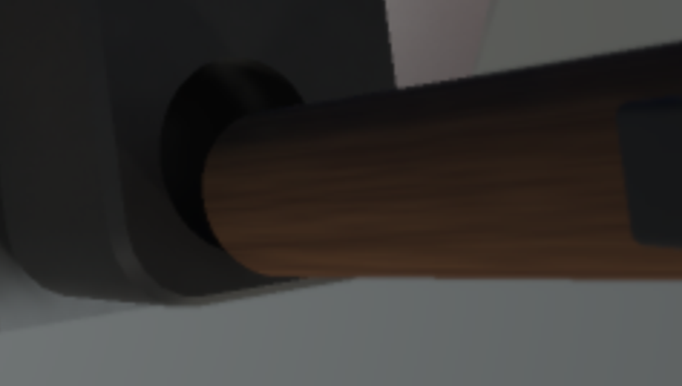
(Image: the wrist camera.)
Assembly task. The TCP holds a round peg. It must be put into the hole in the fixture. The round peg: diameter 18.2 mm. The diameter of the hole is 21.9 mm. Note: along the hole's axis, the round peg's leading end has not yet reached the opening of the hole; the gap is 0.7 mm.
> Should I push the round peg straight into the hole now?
Not yet. Swing the round peg's rear end 3° down in the image and 3° away from the camera, pivoting on its tip. Move the round peg 4.5 mm up in the image and 2.1 mm toward the camera. Then guide it straight in.
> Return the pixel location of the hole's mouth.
(241, 155)
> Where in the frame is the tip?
(265, 194)
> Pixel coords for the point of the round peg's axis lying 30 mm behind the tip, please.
(562, 170)
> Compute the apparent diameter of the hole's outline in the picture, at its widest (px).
196 px
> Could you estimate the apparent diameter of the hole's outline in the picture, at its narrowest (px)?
159 px
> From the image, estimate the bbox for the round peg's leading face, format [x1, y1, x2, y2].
[204, 124, 325, 264]
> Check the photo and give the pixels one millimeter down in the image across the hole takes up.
9.0
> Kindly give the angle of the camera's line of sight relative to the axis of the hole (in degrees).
47°
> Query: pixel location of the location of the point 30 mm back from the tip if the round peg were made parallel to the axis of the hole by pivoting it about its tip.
(581, 187)
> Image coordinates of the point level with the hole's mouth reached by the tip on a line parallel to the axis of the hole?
(259, 194)
